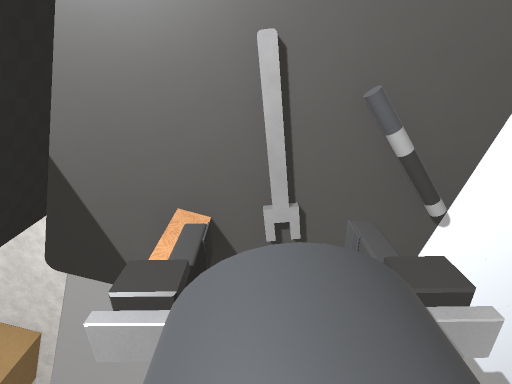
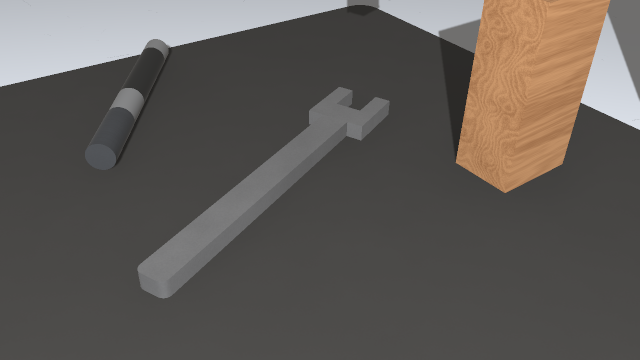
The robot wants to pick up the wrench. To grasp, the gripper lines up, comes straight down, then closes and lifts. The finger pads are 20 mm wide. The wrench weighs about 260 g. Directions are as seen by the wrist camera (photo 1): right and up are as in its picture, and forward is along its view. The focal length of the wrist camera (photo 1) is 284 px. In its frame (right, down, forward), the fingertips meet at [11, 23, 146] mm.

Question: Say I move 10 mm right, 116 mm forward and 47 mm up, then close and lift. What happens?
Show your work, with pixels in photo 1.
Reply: Open fingertips: [242, 167] and [317, 165]
Their height above the table: 12 mm
Way in: clear.
Between the pads: nothing. They close 2 mm short of it.
Answer: The fingers miss it, and close on air.

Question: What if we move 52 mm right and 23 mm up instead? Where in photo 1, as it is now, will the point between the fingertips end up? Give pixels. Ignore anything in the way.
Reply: [379, 191]

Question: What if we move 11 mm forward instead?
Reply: [276, 234]
